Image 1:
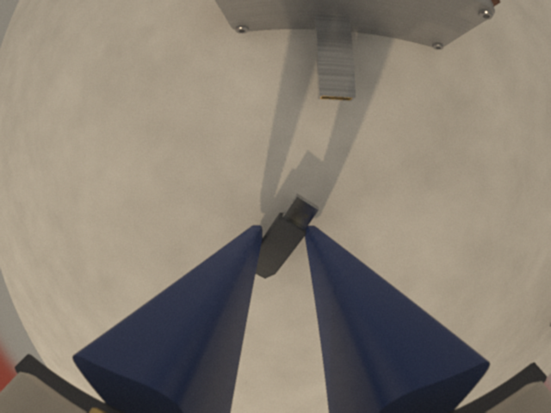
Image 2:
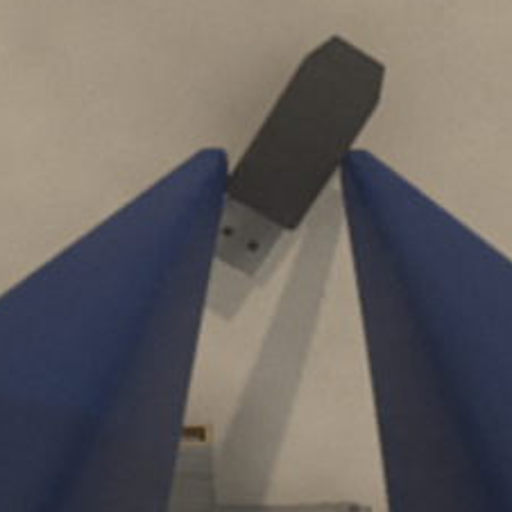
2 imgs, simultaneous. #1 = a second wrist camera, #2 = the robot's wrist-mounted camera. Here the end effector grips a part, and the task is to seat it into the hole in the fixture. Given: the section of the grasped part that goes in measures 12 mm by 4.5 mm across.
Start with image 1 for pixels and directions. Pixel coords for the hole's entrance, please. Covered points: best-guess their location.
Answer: (336, 98)
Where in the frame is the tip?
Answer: (308, 201)
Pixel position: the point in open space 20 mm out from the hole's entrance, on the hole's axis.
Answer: (336, 143)
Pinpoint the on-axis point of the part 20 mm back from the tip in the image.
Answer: (284, 235)
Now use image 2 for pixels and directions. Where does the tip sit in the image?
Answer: (224, 258)
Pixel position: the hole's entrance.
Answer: (177, 433)
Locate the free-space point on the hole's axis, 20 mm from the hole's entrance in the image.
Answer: (170, 366)
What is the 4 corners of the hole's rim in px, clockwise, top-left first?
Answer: (151, 424), (207, 426), (205, 442), (148, 440)
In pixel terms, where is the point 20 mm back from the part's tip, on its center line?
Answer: (282, 170)
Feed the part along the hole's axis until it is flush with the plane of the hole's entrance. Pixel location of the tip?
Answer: (231, 432)
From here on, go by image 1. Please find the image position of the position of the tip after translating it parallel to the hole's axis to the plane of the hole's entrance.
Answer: (308, 97)
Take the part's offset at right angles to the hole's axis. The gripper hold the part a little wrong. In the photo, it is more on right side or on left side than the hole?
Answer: Left side
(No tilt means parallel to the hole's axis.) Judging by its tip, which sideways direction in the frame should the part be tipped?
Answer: Left
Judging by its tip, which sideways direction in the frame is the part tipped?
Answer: Right
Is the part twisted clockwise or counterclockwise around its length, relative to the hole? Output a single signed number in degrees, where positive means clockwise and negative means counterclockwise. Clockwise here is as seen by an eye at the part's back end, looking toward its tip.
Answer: 3
